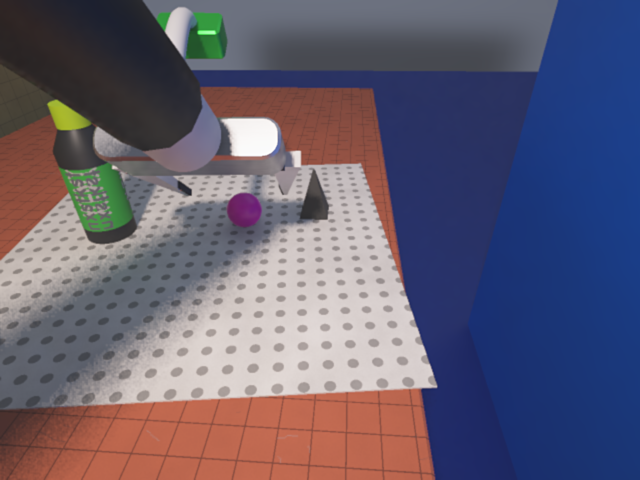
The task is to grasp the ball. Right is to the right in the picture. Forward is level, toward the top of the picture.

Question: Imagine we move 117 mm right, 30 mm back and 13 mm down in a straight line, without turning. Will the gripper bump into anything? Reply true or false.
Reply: true
